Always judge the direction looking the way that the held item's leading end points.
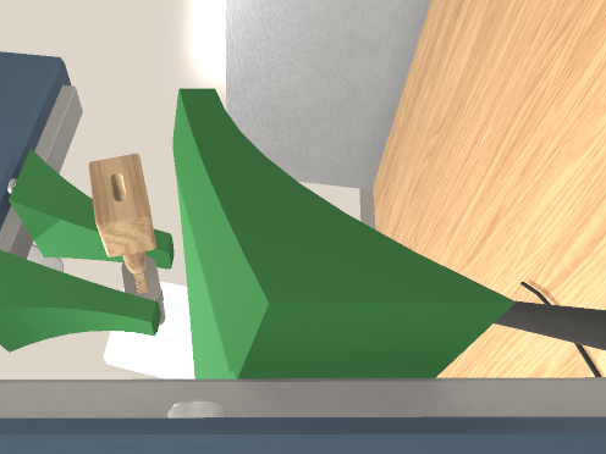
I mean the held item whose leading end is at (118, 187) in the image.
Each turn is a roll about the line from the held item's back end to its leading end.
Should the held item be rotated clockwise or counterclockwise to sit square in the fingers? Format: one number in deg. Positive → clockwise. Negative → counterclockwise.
-23
